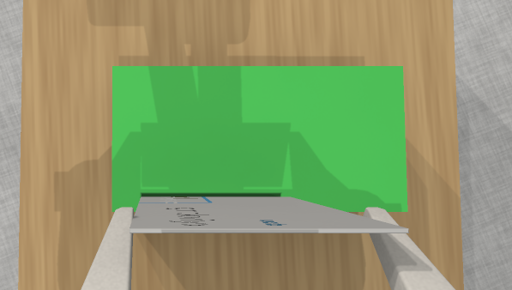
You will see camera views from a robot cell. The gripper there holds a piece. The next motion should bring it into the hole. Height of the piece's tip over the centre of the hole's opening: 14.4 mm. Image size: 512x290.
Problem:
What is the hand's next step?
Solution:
It's lined up and straight, so push it straight in.
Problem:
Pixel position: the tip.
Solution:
[215, 198]
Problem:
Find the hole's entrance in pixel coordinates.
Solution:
[211, 195]
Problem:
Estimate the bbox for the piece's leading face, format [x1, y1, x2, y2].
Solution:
[144, 196, 286, 199]
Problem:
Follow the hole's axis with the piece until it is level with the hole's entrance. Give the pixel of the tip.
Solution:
[211, 195]
